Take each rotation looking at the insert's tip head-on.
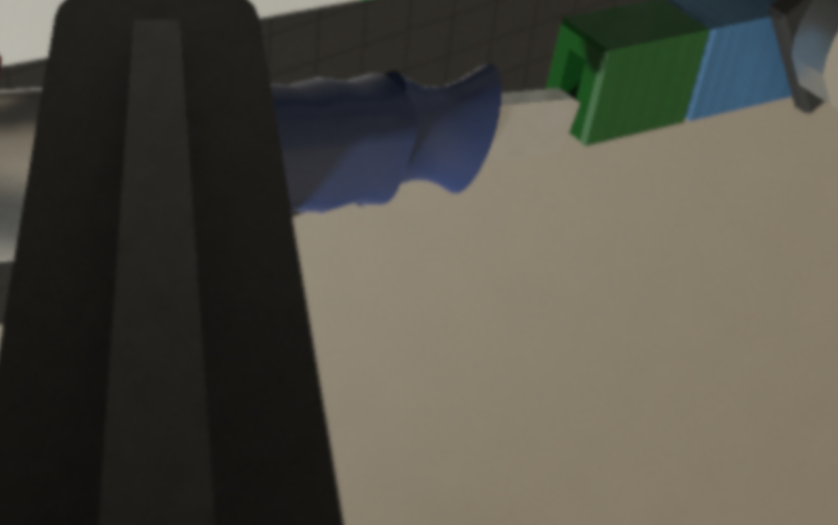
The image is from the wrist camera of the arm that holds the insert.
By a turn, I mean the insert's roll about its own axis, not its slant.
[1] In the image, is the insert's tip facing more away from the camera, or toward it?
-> Away
